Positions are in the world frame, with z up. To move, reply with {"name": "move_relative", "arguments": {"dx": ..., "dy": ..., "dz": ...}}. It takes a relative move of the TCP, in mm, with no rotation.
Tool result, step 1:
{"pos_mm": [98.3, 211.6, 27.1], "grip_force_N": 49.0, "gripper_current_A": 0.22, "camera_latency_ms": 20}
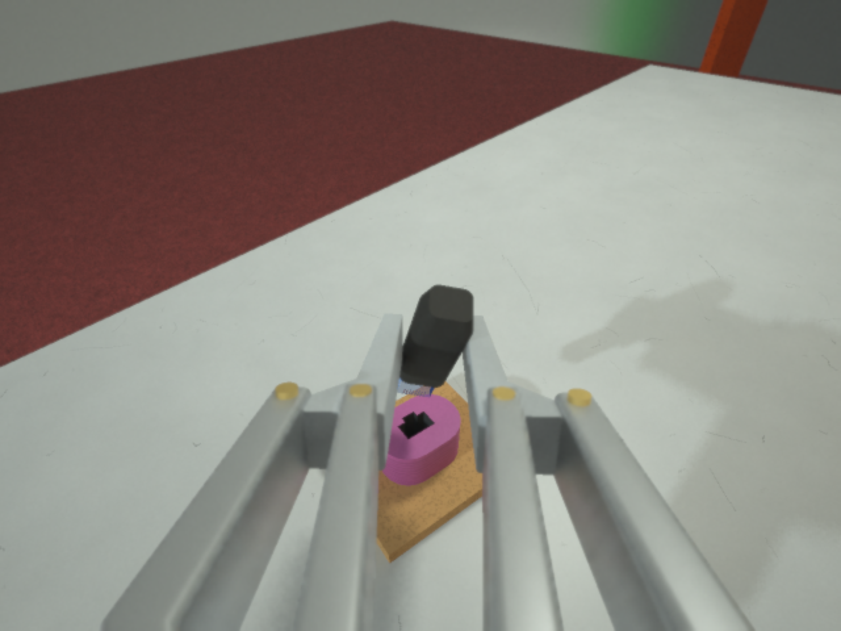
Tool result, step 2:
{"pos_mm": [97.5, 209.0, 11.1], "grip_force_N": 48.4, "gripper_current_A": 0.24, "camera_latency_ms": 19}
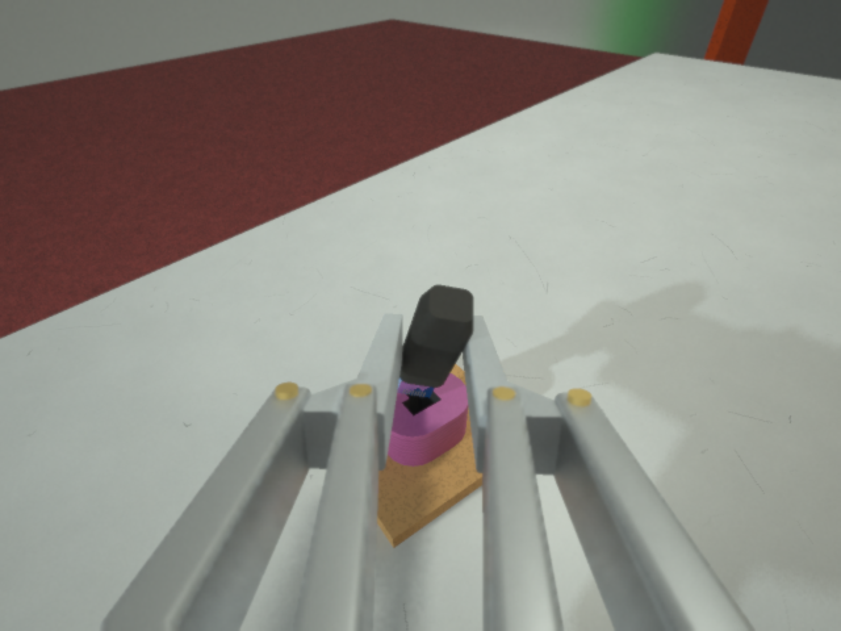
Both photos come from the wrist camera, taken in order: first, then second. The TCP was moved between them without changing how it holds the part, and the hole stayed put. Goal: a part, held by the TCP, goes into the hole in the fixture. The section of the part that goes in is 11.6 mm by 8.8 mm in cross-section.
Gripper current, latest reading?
0.24 A
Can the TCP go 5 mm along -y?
{"name": "move_relative", "arguments": {"dx": 0.0, "dy": -5.0, "dz": 0.0}}
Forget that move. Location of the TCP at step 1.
[98.3, 211.6, 27.1]
